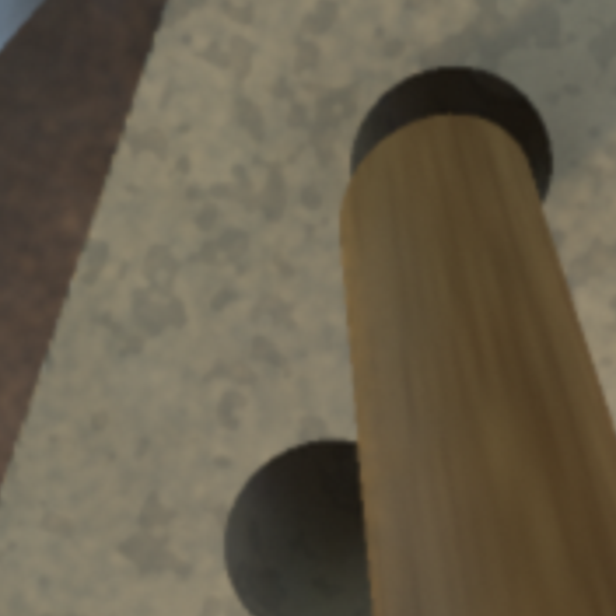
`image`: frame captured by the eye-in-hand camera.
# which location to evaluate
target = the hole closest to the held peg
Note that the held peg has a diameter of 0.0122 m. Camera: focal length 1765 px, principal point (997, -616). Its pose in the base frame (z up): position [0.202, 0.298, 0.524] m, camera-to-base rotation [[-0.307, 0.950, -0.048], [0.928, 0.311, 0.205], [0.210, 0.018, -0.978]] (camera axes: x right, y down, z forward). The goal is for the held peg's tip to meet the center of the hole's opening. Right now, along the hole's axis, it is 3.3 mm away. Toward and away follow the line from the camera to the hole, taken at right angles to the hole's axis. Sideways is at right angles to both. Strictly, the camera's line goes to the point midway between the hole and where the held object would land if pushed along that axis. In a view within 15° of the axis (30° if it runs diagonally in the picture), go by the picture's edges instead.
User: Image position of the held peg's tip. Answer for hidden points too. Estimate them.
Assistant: (437, 203)
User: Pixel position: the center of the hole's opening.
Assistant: (451, 166)
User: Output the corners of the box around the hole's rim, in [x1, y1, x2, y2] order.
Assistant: [349, 66, 552, 266]
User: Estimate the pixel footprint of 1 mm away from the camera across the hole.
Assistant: 15.2
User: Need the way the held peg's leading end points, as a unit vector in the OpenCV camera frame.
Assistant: [-0.39, -0.02, 0.92]
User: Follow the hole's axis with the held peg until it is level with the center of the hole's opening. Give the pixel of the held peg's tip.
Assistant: (448, 181)
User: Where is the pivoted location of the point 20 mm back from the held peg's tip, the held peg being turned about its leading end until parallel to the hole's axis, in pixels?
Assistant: (348, 363)
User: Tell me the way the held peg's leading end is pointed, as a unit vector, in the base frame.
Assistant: [0.06, -0.17, -0.98]
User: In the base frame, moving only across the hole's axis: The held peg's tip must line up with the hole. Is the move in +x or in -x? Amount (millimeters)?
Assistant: 1 mm -x
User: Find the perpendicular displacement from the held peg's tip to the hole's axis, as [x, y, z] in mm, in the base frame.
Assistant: [-1.1, -0.2, 0.0]
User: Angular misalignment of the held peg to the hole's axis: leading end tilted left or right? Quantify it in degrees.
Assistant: 17° left
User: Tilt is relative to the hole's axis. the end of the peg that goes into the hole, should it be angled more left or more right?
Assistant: right
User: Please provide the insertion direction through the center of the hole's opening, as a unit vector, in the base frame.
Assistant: [0.00, 0.14, -0.99]
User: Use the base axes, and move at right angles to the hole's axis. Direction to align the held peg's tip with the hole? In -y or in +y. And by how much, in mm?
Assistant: 0 mm
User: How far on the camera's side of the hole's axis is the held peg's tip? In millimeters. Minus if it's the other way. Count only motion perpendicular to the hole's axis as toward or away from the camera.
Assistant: -1
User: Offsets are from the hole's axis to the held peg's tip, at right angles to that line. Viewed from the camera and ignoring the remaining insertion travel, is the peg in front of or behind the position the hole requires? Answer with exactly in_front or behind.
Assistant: behind
